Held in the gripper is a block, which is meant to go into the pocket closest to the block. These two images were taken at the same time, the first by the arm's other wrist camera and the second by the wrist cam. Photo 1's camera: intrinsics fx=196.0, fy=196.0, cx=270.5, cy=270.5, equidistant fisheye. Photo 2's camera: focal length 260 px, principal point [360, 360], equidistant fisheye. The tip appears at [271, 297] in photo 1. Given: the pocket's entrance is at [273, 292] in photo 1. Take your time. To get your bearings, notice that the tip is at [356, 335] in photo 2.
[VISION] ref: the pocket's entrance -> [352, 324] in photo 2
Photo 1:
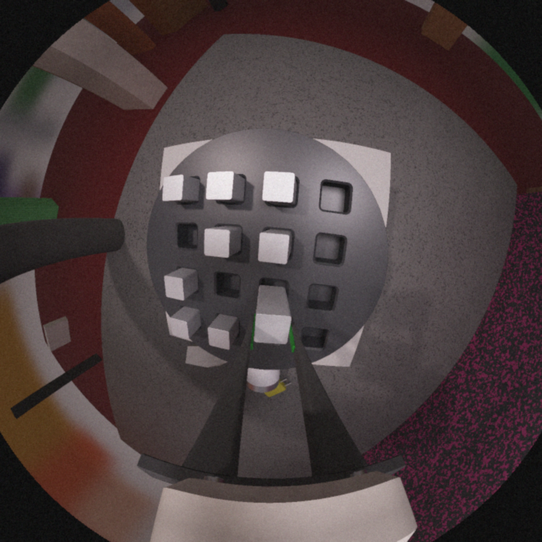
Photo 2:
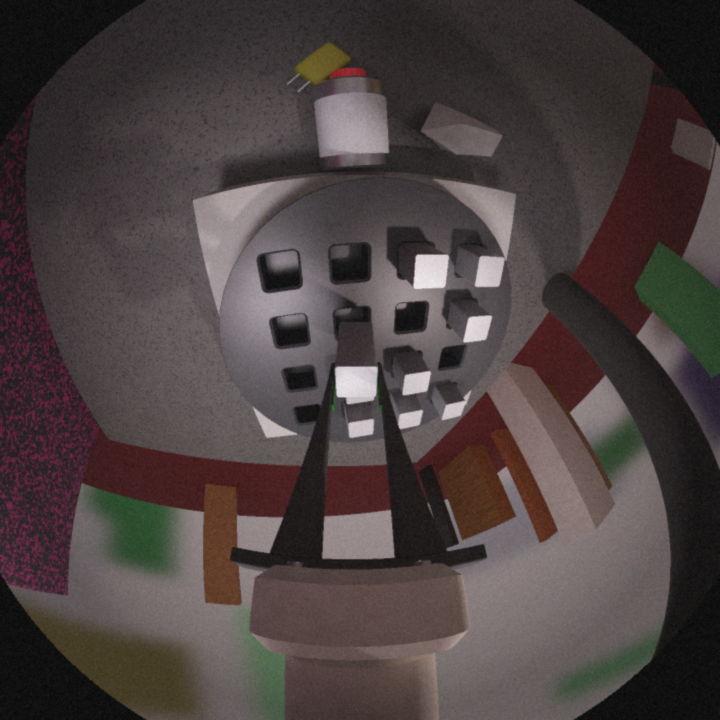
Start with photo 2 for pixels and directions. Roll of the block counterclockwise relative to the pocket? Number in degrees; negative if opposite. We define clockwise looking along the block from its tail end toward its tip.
-1
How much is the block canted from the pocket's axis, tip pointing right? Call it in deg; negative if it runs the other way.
+9
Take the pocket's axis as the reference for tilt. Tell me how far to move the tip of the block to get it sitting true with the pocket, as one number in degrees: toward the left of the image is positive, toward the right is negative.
9°
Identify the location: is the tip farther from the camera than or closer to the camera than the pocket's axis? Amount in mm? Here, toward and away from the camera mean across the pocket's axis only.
Farther, 1.2 mm
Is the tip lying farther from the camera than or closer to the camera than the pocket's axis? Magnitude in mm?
Farther, 1.2 mm
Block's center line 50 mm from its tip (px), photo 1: [272, 329]
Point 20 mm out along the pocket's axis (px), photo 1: [269, 301]
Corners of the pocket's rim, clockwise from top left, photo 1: [261, 278], [287, 282], [284, 306], [259, 302]
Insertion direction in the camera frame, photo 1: [0.16, -0.27, 0.95]
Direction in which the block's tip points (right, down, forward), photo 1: [-0.01, -0.30, 0.95]
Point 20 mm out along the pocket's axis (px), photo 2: [357, 337]
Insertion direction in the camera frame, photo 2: [-0.19, -0.60, 0.78]
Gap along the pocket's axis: 15.1 mm
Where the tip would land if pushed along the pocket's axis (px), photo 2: [352, 325]
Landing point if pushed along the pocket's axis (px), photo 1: [273, 291]
